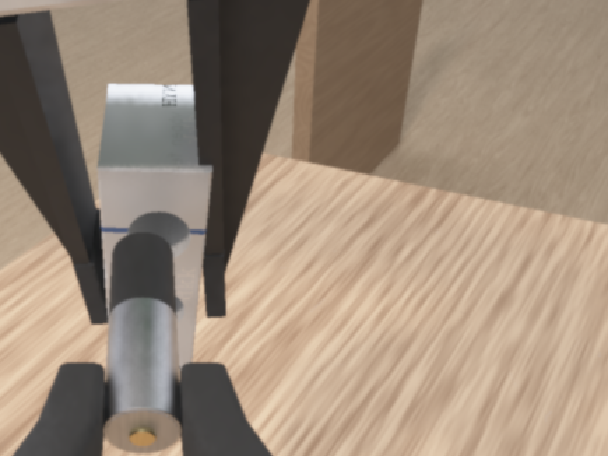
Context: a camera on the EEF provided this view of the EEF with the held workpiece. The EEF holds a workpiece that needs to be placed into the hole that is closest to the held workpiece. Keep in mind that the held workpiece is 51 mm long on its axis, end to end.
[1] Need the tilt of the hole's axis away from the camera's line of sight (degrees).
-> 41 deg

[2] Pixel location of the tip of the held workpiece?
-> [142, 256]

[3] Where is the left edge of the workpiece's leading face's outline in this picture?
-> [111, 255]

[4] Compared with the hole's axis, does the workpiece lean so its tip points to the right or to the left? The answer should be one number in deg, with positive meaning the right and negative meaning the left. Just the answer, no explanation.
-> -2

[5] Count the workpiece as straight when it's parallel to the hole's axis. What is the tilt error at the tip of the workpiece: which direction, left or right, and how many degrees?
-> Left, 2°

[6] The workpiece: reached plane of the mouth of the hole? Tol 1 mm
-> no

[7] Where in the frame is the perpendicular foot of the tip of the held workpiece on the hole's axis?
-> [157, 265]

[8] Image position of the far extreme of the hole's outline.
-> [157, 260]

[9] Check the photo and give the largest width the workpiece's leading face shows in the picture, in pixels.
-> 61 px

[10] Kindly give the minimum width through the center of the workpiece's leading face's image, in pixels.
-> 49 px

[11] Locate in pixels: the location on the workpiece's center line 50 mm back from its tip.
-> [142, 433]

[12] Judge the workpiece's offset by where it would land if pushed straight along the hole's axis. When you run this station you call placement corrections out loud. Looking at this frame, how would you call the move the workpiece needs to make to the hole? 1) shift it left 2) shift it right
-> 2

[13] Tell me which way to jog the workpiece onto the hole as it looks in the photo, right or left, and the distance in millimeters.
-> Right, 3.7 millimeters

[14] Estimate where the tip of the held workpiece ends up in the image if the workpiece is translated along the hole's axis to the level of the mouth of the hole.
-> [144, 227]

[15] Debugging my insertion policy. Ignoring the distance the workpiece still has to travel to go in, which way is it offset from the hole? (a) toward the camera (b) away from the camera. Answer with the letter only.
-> a

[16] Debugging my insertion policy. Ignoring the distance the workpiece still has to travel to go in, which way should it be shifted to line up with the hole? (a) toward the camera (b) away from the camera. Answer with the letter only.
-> b

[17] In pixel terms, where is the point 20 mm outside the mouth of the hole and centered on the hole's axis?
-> [156, 296]

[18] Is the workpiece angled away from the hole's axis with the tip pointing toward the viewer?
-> no

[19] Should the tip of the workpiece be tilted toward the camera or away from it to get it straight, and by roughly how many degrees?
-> Toward the camera, 5°

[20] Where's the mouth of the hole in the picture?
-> [158, 237]
